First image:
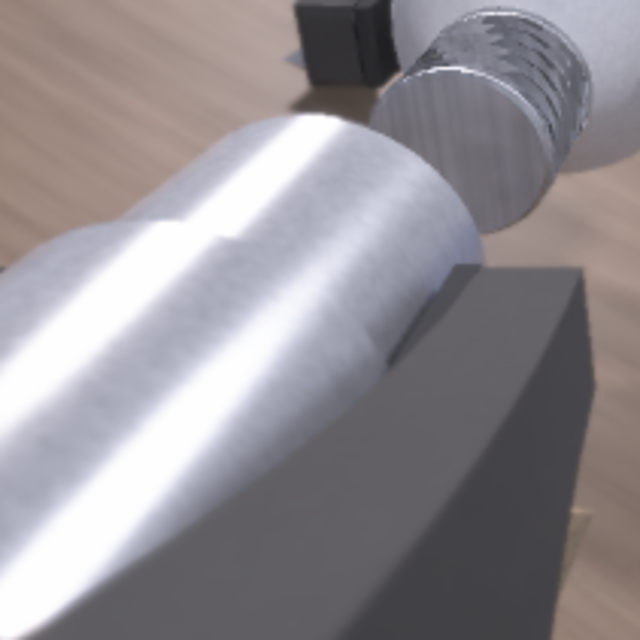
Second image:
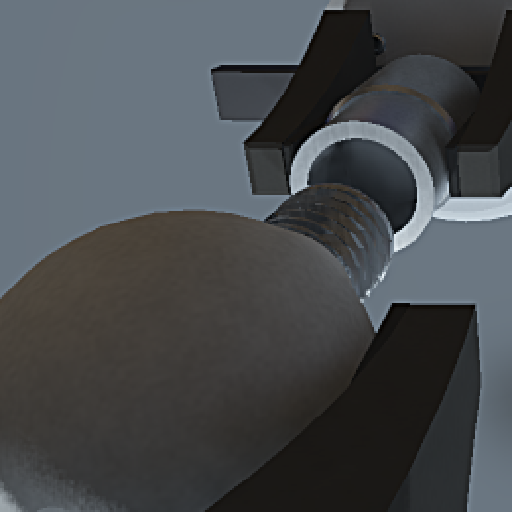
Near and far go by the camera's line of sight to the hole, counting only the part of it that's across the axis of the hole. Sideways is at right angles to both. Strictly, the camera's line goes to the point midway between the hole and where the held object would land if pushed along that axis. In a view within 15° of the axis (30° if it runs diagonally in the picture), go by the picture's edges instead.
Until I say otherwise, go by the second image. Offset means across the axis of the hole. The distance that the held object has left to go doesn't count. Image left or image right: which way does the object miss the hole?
Image right
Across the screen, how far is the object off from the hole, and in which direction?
2 mm to the right
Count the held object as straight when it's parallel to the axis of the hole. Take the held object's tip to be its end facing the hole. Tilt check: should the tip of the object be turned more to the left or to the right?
left
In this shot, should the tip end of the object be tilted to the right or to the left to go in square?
It should be tilted to the left.
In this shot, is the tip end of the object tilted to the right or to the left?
It's tilted to the right.
